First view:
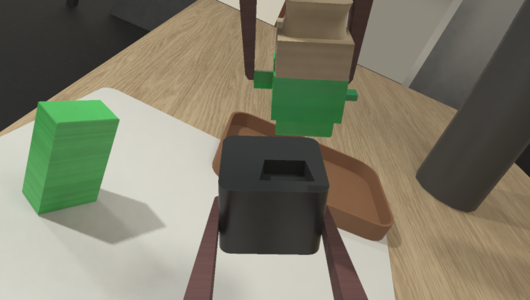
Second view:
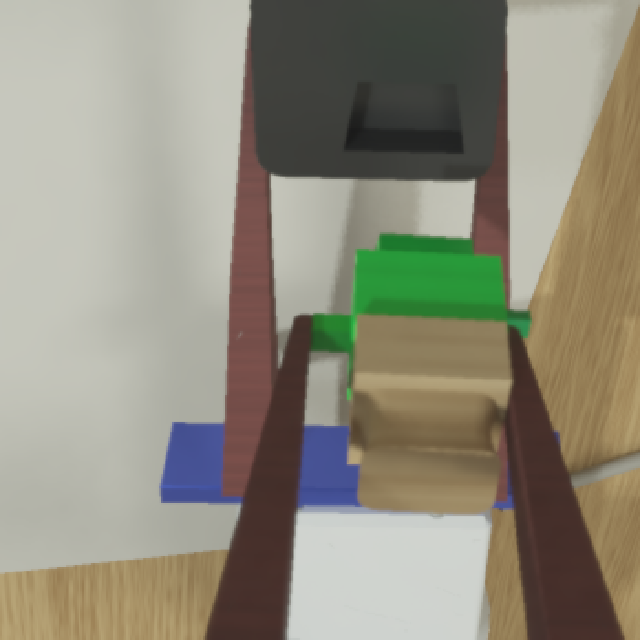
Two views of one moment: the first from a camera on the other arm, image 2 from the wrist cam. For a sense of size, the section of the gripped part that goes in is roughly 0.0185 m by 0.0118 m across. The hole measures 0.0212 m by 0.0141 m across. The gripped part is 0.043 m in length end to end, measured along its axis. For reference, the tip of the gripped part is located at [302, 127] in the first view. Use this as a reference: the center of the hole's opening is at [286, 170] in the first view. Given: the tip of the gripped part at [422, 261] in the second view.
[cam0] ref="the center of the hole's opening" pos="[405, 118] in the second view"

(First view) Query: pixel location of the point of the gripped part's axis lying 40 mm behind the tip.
[316, 6]

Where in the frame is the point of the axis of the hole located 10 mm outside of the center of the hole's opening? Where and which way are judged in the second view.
[406, 151]

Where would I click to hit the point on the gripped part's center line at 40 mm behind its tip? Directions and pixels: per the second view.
[428, 462]

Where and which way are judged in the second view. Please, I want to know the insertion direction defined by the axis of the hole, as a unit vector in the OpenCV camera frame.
[0.00, -0.61, 0.79]

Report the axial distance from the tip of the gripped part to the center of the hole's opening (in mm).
25.4 mm

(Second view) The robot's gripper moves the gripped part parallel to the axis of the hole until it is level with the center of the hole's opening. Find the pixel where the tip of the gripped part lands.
[419, 168]

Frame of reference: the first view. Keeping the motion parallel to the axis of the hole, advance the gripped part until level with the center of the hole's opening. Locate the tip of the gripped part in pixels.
[295, 186]

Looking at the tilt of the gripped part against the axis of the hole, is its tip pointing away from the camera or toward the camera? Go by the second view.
toward

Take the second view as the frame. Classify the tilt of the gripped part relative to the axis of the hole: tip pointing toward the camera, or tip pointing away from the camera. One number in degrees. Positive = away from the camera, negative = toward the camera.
-3

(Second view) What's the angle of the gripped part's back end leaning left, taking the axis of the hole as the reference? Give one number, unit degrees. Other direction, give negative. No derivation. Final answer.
0

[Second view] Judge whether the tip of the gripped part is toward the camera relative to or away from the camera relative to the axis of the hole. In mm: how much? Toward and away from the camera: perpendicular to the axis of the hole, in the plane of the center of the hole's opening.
away, 10.7 mm

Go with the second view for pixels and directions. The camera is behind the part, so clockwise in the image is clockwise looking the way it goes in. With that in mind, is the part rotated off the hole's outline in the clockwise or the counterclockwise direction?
It's rotated off in the clockwise direction.

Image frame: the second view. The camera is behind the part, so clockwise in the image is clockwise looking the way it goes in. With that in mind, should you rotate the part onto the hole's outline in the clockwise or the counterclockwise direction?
Rotate it in the counterclockwise direction.

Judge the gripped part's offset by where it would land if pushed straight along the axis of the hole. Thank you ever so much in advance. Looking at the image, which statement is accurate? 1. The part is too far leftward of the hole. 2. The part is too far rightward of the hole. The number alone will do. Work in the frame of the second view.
2

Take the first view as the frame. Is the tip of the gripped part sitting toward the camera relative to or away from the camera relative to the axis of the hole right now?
toward

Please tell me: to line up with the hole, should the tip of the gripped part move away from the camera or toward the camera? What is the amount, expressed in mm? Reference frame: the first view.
away, 10.1 mm
